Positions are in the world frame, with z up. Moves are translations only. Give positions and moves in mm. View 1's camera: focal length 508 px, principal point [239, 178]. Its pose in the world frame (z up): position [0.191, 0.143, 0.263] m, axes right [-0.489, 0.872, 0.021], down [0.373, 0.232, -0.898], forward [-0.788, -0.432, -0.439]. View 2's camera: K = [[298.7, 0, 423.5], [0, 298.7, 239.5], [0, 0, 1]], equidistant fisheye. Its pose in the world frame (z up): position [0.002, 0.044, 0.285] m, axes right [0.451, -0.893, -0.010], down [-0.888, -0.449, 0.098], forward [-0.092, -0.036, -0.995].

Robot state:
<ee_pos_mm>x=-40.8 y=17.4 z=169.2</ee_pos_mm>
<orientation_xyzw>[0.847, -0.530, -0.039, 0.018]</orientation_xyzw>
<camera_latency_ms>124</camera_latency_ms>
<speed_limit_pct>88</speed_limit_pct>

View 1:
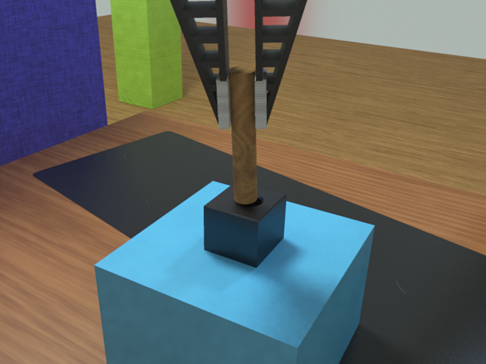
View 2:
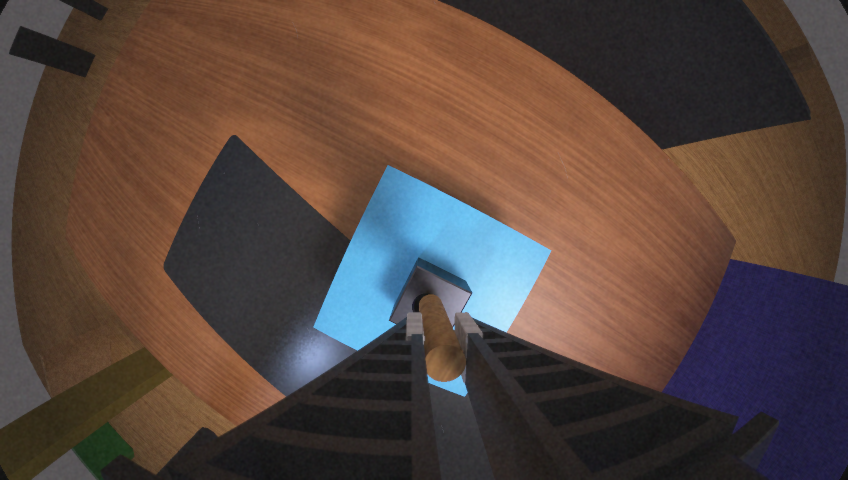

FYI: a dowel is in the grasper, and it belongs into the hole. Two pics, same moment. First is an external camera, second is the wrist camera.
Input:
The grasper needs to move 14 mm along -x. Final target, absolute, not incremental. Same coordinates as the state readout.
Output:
x=-54.8 y=17.4 z=169.2
